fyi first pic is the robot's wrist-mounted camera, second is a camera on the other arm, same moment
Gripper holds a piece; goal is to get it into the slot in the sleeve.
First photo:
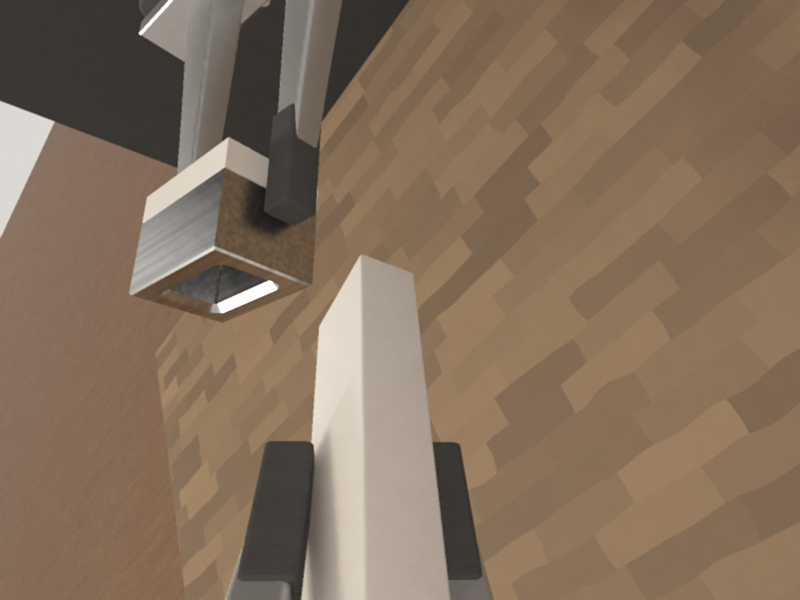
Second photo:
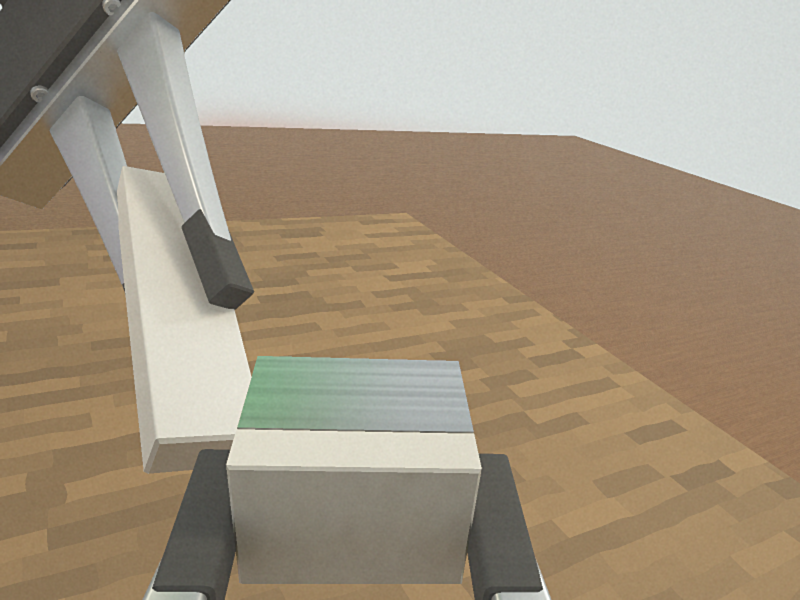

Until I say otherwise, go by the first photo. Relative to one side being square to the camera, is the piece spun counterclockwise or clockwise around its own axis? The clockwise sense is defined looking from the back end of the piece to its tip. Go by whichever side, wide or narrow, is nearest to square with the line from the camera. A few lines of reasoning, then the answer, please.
Across its tip, its midline runs from [341, 291] to [387, 307]
Square to the camera, that would run from [339, 299] to [389, 298]
So it's rolled about 26° clockwise
Answer: clockwise
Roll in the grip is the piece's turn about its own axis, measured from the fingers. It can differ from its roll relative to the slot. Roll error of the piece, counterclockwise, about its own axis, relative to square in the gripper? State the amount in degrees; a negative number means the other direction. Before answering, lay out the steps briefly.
Across its tip, its midline runs from [341, 291] to [387, 307]
Square in the fingers, that would run from [339, 299] to [389, 299]
So it's rolled about 24° clockwise
Answer: -24
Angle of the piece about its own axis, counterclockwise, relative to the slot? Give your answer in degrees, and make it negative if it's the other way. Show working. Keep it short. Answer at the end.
Across its tip, its midline runs from [341, 291] to [387, 307]
Matched to the slot, that would run from [346, 285] to [382, 312]
So it's rolled about 20° counterclockwise
Answer: 20
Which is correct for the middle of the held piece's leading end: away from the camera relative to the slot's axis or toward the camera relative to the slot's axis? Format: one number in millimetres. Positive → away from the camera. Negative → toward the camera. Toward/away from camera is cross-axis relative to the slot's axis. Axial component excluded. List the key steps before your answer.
The first photo: tip at [364, 299], slot at [219, 291]
The second photo: tip at [206, 455], slot at [357, 412]
Let g be the gap along the axis, d the offset away from the first photo's camera, and s the offset to the right in the first photo
s ≈ 28.1 mm
In the first photo it looks -1.8 mm out along the axis: 0.92 g + 0.38 d - 0.05 s = -1.8
In the second photo it looks -27.1 mm across the axis (right is positive): 0.8 d - 0.6 s = -27.1
Solving: g = 4.9 mm, d = -12.8 mm
Answer: -12.8
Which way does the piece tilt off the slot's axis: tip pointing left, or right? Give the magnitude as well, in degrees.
right, 2 degrees
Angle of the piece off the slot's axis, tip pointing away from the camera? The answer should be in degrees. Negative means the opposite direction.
26
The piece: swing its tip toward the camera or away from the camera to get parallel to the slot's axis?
toward
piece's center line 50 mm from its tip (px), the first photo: [368, 557]
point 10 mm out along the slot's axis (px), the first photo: [213, 337]
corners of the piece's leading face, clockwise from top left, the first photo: [362, 255], [409, 272], [366, 338], [322, 324]
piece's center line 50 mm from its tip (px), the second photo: [173, 269]
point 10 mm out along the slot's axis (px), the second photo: [358, 376]
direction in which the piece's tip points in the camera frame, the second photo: [0.35, 0.71, -0.61]
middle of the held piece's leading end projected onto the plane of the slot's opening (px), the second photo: [200, 474]
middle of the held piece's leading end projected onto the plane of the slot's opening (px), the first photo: [365, 276]
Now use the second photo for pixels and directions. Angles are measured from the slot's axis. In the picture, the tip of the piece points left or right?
right
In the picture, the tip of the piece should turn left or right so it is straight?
left
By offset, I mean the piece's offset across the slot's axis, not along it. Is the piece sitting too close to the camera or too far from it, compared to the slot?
Too far
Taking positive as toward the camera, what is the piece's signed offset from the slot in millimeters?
-19.4 mm
